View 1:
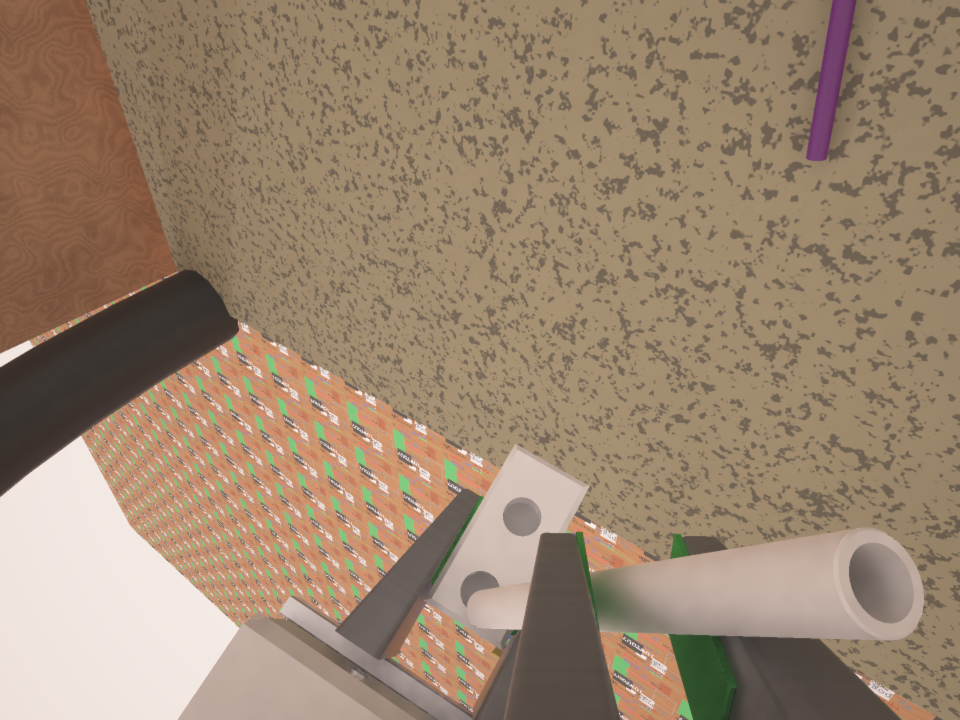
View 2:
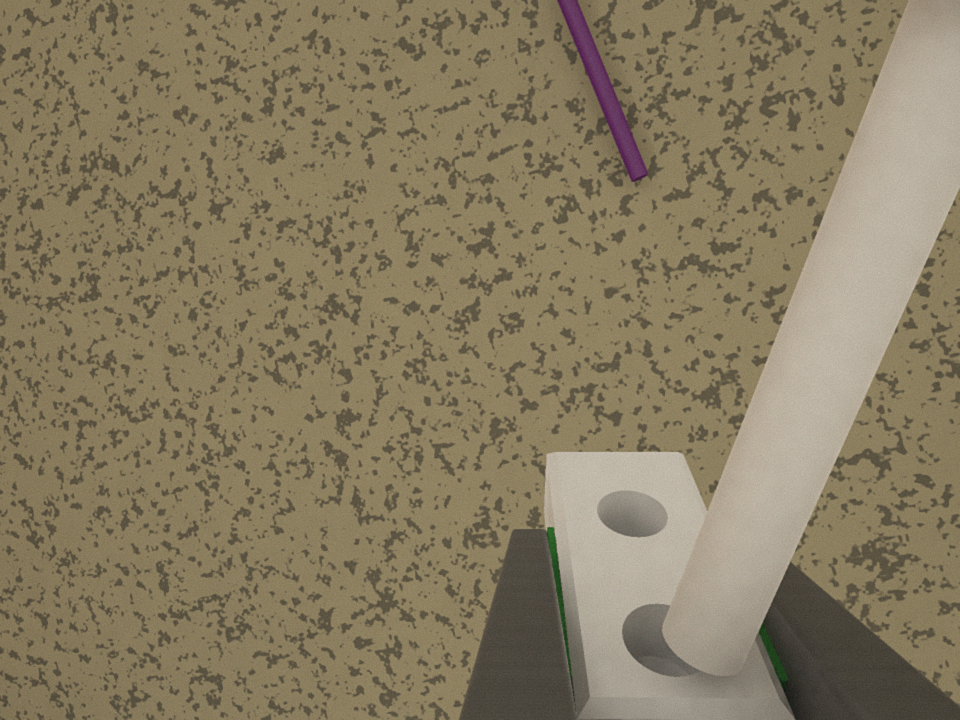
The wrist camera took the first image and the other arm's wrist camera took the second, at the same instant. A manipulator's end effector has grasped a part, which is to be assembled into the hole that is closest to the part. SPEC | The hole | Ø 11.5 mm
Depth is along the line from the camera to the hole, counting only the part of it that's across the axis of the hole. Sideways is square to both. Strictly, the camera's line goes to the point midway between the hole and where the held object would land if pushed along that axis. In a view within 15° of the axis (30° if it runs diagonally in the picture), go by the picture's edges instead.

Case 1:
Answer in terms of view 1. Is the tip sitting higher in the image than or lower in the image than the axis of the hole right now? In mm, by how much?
Lower, 4.6 mm
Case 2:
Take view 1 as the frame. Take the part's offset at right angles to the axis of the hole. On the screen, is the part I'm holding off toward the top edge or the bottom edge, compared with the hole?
bottom
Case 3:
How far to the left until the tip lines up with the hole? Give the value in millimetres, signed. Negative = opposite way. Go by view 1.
+1.1
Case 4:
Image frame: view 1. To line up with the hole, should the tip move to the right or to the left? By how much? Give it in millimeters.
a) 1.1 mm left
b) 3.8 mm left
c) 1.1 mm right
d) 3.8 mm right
a
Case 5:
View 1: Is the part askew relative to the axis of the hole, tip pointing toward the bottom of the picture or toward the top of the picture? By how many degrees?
Down, 1°
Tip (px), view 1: (484, 609)
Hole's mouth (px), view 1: (480, 591)
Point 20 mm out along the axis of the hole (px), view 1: (478, 589)
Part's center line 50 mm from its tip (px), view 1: (547, 604)
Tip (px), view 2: (702, 643)
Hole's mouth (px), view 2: (666, 638)
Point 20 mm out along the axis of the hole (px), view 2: (686, 522)
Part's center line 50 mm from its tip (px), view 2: (864, 258)
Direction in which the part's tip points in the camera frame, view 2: [-0.22, 0.92, 0.32]
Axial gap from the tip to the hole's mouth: 3.2 mm
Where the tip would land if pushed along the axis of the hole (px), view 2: (698, 660)
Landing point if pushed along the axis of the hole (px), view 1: (484, 609)
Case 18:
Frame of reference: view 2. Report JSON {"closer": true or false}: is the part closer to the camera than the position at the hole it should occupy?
{"closer": true}
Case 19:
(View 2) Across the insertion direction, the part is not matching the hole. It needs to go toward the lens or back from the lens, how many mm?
Back from the lens, 1.9 mm.
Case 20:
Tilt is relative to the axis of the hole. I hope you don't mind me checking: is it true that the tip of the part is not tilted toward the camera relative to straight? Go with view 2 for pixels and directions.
No
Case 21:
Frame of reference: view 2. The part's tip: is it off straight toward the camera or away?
Toward, by 14°.
